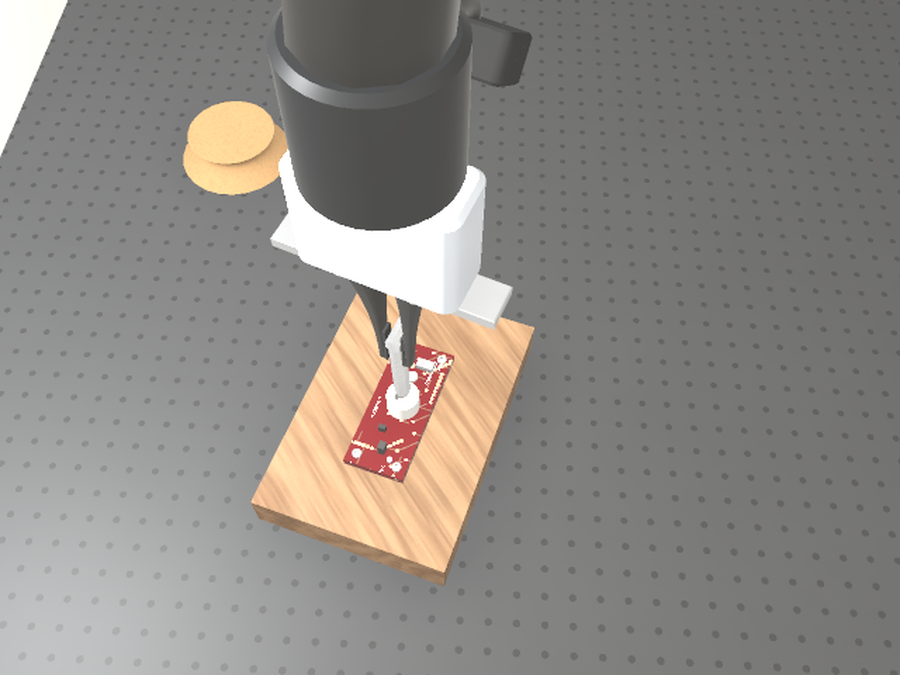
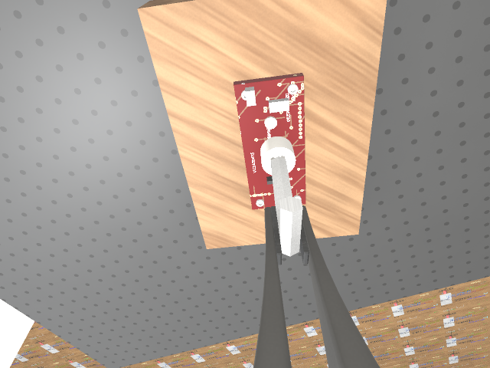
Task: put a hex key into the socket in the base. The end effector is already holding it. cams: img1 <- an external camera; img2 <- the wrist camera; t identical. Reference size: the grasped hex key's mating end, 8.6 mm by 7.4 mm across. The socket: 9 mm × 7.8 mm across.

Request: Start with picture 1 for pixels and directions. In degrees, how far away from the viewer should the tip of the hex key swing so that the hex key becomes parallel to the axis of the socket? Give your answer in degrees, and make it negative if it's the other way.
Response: -1
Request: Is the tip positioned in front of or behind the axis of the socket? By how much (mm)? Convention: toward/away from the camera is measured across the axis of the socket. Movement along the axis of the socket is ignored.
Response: 1.4 mm behind
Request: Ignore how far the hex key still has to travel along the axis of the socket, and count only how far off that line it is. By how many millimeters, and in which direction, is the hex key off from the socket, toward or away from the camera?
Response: 1.4 mm away from the camera
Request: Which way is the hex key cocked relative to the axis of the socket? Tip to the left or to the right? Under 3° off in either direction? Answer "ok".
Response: ok
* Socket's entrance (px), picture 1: (402, 395)
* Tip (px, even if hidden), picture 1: (402, 390)
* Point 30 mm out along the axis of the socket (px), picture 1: (400, 367)
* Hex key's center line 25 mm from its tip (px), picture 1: (399, 367)
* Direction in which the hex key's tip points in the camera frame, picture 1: [0.01, 0.51, 0.86]
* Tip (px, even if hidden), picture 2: (278, 162)
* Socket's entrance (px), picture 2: (278, 162)
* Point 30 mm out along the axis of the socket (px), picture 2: (285, 199)
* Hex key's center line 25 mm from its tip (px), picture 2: (282, 194)
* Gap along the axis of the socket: 2.7 mm
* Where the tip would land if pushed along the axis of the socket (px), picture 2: (277, 159)
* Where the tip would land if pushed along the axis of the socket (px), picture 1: (403, 392)
